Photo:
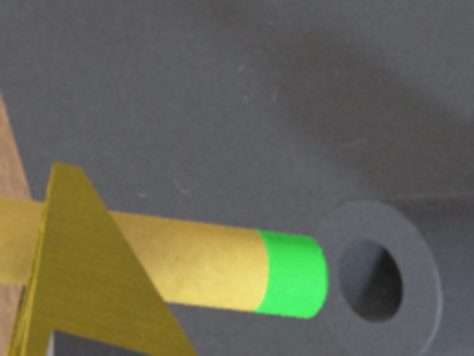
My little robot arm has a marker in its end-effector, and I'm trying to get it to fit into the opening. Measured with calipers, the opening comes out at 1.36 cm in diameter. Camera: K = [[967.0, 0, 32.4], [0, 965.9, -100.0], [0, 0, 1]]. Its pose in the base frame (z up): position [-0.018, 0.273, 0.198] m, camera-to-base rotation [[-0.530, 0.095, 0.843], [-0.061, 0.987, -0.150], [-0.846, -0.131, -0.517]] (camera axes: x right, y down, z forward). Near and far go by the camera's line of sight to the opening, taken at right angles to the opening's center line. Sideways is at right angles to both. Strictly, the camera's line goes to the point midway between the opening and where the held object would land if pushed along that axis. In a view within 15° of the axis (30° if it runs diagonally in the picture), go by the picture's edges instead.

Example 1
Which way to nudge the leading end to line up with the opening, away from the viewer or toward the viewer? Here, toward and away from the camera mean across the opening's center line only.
Toward

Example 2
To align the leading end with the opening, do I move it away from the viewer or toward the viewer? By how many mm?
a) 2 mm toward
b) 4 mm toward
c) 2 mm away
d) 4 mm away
a

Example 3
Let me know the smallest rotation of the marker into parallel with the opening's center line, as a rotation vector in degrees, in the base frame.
[-6, -20, 0]

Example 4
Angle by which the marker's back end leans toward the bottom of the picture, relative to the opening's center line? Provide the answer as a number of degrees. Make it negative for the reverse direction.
-11

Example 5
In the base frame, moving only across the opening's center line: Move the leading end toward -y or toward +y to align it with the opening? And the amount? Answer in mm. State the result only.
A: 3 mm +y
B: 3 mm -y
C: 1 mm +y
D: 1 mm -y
C

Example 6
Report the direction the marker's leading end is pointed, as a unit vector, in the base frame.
[-0.34, 0.09, -0.94]

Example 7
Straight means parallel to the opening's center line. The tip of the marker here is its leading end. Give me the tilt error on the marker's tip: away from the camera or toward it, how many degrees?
Toward the camera, 18°

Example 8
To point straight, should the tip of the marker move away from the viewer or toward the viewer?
away

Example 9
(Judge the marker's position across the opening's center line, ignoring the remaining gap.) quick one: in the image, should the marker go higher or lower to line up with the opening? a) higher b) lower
b

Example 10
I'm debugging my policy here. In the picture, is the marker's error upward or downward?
Upward

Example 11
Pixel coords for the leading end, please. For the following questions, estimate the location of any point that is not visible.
(311, 276)

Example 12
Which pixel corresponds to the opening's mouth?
(369, 280)

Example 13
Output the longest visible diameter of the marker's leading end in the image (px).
67

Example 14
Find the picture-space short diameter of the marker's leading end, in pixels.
32

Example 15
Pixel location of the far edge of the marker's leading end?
(296, 280)

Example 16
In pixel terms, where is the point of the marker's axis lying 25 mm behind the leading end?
(171, 259)

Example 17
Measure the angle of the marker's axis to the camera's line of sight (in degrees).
61

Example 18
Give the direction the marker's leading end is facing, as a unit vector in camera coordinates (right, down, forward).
[0.97, 0.18, 0.18]

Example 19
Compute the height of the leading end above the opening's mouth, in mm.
12

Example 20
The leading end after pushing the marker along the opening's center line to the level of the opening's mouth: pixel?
(359, 272)

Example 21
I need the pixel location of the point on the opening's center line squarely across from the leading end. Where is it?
(321, 285)

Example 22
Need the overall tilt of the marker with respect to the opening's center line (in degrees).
21
